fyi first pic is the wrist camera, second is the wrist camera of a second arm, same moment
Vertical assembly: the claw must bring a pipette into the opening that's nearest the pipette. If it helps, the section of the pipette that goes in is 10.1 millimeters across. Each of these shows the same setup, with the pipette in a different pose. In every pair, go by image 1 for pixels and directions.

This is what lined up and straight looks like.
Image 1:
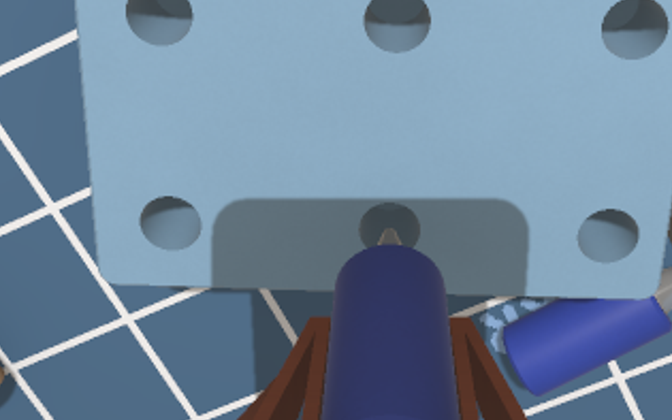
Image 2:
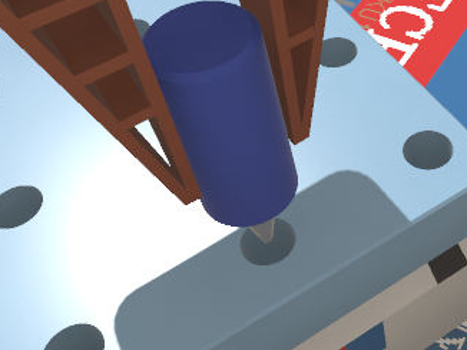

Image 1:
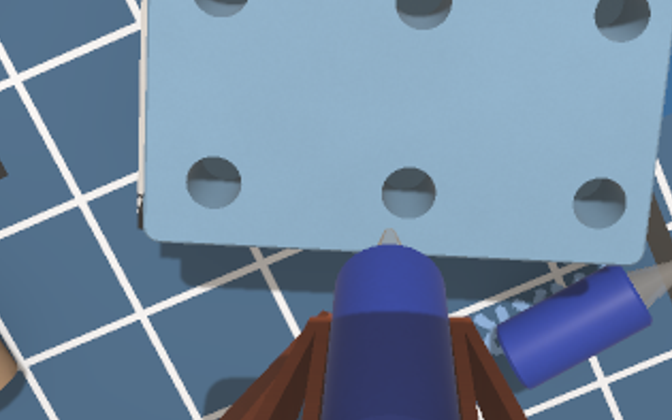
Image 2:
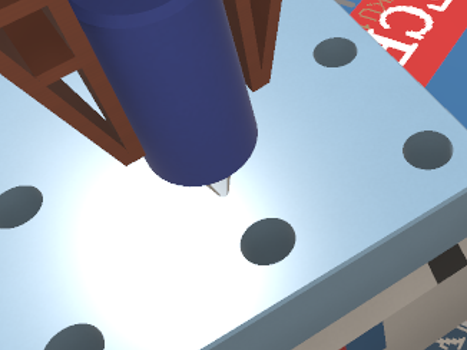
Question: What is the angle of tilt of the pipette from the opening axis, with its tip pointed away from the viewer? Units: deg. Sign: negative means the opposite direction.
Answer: -7.1
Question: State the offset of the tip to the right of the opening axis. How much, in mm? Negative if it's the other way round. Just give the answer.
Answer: -5
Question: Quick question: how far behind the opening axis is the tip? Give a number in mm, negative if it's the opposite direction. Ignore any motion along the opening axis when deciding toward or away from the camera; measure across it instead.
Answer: -1
